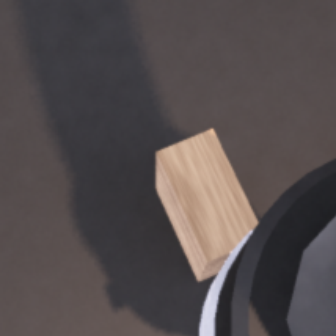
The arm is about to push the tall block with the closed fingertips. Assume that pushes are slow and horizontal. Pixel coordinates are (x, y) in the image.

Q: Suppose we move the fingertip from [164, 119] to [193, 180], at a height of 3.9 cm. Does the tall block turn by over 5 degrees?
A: No.
